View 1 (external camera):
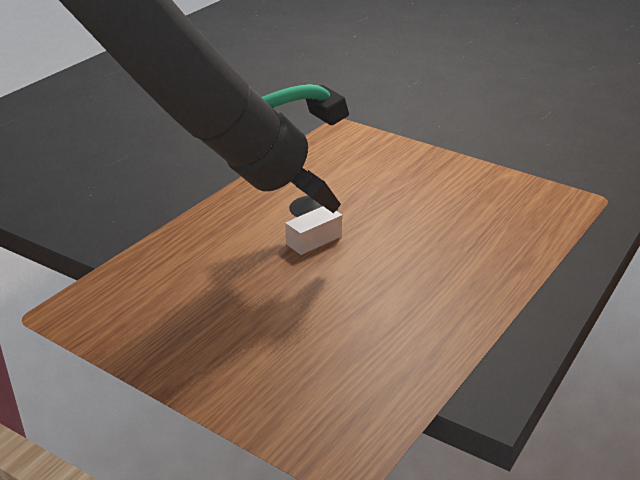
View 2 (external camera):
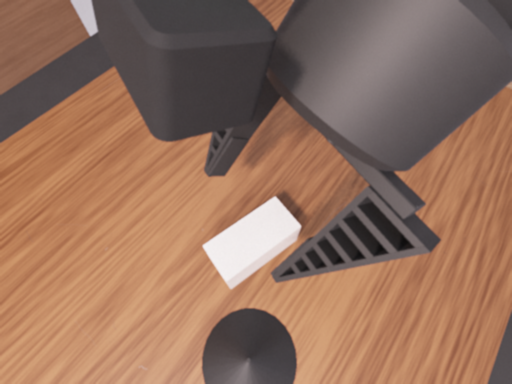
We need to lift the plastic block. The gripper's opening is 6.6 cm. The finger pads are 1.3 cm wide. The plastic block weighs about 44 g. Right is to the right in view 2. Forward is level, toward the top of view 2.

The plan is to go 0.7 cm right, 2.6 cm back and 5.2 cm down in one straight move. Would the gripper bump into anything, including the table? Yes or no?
Yes
